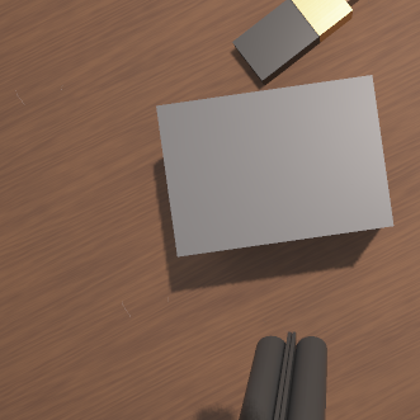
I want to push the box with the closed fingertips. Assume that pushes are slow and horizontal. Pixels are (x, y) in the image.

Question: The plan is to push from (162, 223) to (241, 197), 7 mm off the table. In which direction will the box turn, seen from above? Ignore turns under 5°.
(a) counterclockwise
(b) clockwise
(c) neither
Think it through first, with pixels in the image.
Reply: In the image, it goes mostly right.
The center of mass is at (282, 173). Projected to the push's height, it's at (288, 178).
The push's line passes through the center of mass.
Pushing right, through the center of mass, slides it with almost no turn.
Answer: c
